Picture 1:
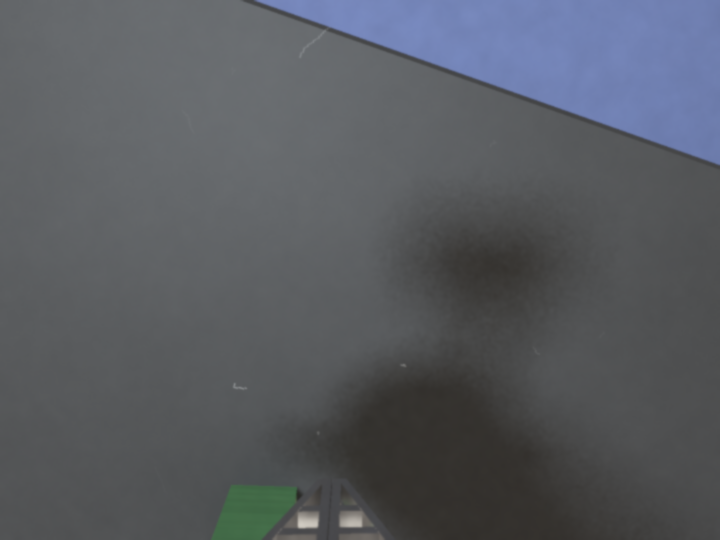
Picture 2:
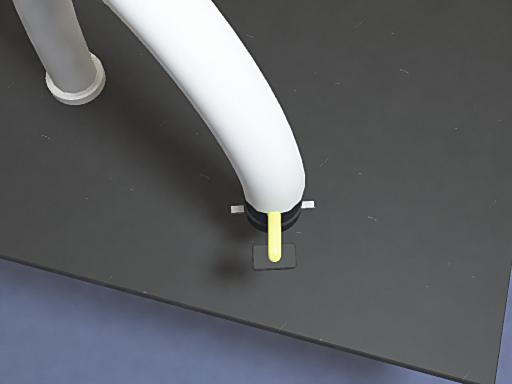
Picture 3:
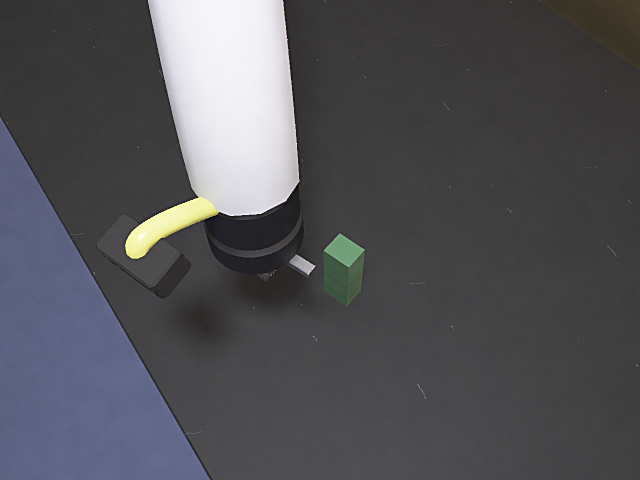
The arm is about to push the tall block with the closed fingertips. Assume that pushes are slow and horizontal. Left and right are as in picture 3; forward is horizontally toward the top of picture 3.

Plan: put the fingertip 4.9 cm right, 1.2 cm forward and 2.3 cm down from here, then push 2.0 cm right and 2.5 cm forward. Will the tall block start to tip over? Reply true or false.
true
